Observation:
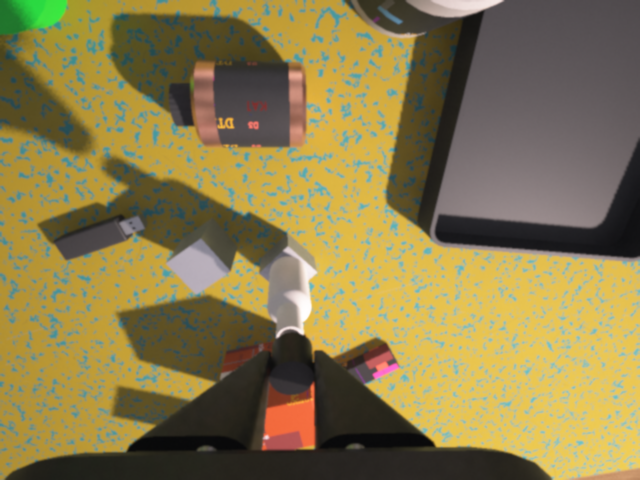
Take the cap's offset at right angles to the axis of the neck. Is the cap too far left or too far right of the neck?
right

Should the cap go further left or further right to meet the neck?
left

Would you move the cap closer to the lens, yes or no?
No

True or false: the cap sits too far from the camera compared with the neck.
False
